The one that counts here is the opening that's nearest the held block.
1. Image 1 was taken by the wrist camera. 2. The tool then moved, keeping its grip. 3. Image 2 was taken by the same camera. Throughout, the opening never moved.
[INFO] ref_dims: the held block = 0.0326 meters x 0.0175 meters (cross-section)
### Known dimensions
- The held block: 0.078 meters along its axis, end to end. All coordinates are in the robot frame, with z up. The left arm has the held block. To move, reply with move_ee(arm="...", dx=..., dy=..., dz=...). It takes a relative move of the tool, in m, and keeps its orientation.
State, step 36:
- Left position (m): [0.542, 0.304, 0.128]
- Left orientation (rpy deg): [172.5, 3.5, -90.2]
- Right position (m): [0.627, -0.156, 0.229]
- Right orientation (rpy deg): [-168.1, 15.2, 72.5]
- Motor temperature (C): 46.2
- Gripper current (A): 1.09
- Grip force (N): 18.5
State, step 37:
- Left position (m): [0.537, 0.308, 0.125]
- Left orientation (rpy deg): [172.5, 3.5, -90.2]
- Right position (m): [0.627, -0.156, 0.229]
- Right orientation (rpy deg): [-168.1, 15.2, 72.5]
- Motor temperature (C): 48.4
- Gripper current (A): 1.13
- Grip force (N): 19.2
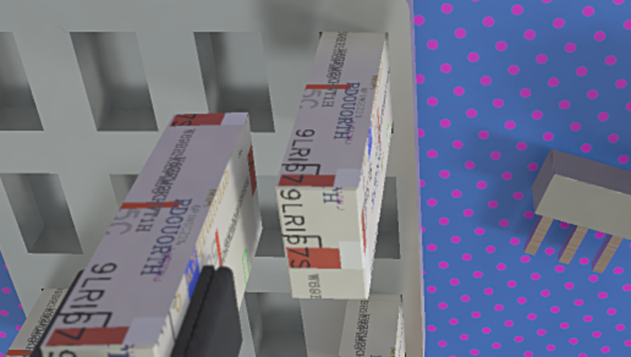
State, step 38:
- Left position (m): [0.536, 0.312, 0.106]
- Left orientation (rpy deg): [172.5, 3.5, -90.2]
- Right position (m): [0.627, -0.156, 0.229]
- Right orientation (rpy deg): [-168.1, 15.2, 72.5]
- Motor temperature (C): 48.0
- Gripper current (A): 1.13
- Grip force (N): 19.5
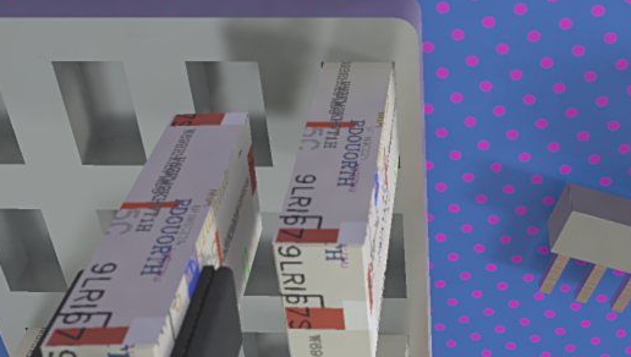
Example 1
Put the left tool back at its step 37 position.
move_ee(arm="left", dx=0.001, dy=-0.004, dz=0.019)
